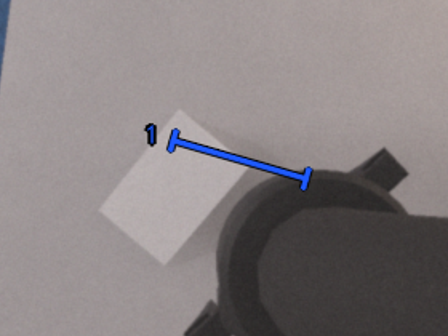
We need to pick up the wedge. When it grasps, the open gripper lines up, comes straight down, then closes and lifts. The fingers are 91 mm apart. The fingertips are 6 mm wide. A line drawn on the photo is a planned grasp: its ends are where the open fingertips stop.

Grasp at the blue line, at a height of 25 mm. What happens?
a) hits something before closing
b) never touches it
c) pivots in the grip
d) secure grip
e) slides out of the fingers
a
